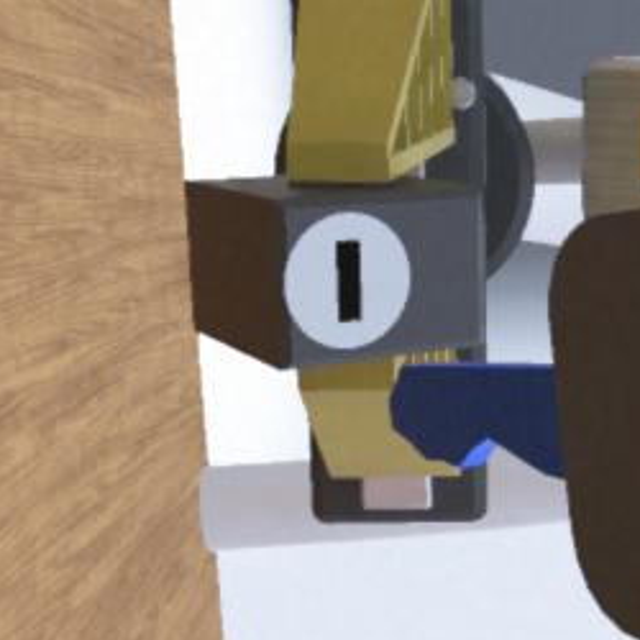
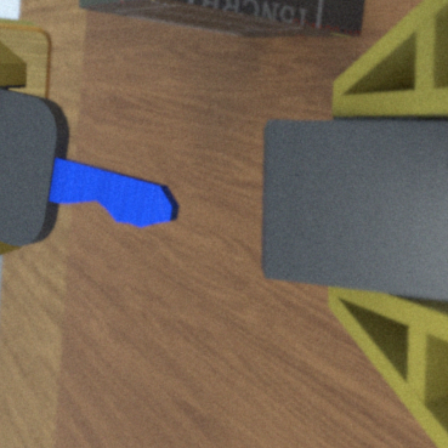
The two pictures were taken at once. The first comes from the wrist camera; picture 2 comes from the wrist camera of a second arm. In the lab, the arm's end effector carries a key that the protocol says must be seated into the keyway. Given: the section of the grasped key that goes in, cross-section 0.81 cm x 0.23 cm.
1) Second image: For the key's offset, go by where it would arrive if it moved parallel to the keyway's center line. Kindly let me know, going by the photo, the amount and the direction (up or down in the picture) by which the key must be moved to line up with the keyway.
Up, 5 mm
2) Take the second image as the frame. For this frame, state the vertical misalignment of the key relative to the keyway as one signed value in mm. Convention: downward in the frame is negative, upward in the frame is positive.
-5 mm
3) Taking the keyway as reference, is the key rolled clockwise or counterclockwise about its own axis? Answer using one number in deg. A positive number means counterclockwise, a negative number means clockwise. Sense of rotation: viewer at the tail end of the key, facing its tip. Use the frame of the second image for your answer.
0
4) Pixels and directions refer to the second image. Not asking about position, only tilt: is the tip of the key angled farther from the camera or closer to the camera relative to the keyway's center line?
farther
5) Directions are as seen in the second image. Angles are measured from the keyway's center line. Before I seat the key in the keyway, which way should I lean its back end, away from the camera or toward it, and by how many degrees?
Away from the camera, by 3 degrees.
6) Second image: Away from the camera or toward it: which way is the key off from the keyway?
away
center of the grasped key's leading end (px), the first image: [402, 411]
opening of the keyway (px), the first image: [348, 281]
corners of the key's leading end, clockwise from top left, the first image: [388, 399], [412, 395], [415, 423], [391, 428]
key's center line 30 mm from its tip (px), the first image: [620, 426]
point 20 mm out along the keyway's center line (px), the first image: [444, 310]
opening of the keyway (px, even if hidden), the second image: [315, 188]
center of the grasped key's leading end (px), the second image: [174, 213]
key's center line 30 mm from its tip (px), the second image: [37, 173]
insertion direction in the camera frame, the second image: [0.92, 0.03, -0.40]
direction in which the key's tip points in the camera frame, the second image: [0.91, 0.21, -0.36]
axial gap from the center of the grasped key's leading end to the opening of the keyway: 29 mm
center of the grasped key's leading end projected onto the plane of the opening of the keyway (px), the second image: [337, 226]
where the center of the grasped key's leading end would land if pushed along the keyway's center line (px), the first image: [267, 351]
